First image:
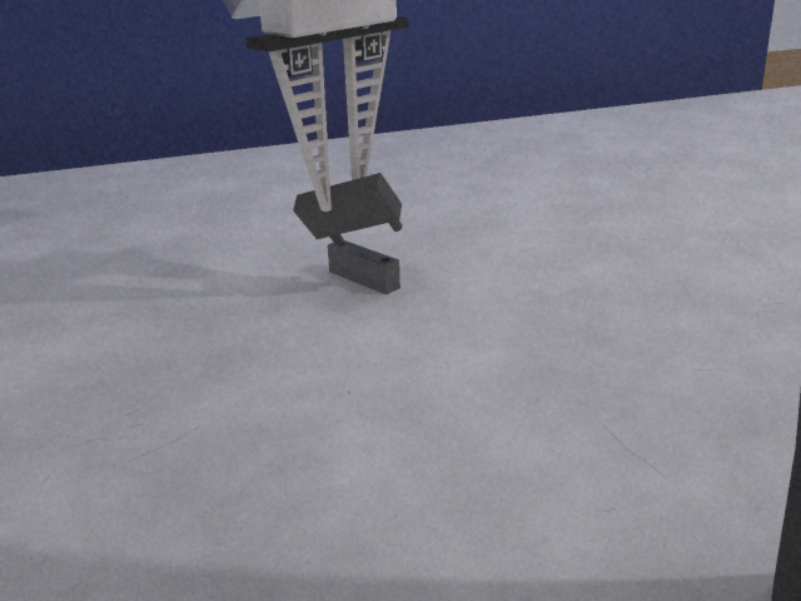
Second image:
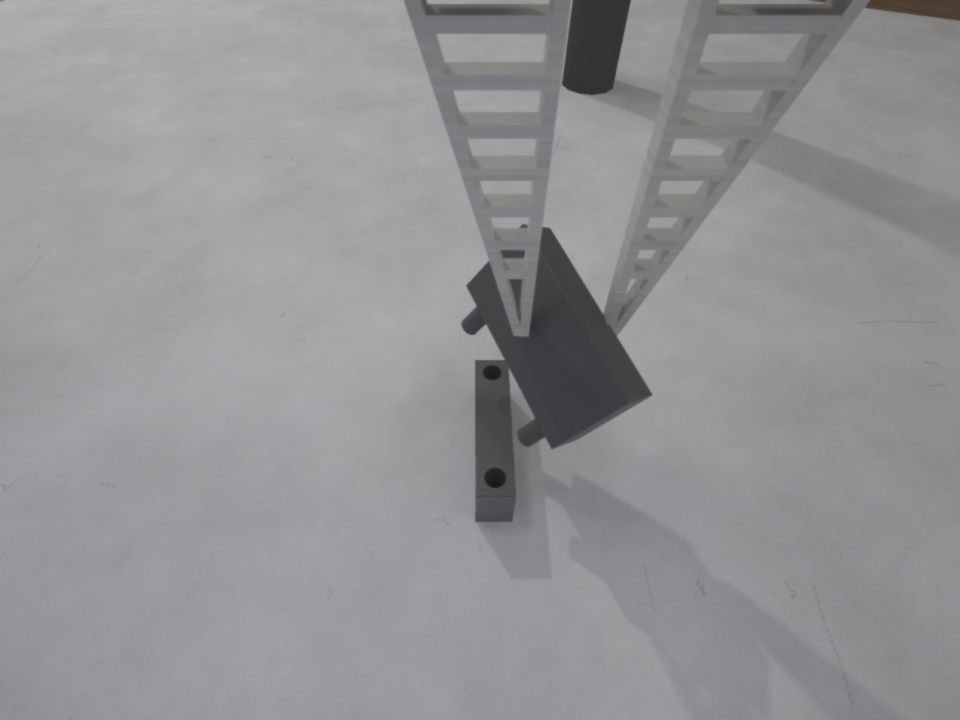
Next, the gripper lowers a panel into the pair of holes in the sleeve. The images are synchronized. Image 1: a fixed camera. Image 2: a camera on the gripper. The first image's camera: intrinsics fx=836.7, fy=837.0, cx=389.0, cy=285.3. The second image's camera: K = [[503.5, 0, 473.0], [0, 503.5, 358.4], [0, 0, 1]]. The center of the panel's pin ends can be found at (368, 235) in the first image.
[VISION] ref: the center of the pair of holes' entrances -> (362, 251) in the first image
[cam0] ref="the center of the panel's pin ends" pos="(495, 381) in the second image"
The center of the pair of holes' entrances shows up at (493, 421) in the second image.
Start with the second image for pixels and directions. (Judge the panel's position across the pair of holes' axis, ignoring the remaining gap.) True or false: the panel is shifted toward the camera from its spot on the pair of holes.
False
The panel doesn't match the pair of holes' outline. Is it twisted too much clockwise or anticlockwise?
anticlockwise
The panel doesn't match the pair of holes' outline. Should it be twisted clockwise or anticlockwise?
clockwise
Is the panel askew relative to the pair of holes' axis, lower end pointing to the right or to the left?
Left
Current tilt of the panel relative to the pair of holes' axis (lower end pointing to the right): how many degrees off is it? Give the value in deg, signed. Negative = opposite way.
-35
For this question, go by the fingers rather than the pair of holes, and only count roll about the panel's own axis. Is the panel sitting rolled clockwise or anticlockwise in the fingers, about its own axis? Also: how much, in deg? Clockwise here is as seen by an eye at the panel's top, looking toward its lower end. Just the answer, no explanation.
Anticlockwise, 31°
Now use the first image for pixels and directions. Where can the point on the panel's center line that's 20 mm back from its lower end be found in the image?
(354, 216)
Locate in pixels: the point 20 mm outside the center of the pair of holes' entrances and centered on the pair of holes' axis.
(360, 224)
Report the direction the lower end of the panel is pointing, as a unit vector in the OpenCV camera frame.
[0.44, 0.57, 0.69]
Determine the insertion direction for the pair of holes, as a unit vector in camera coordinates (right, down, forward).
[0.04, 0.91, 0.42]
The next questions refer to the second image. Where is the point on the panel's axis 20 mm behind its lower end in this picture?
(530, 351)
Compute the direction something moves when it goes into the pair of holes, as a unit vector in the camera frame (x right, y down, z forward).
[0.00, 0.64, 0.77]
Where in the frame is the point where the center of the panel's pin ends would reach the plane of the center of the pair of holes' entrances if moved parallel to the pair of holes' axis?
(493, 403)
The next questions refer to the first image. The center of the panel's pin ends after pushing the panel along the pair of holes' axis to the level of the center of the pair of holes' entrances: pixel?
(369, 254)
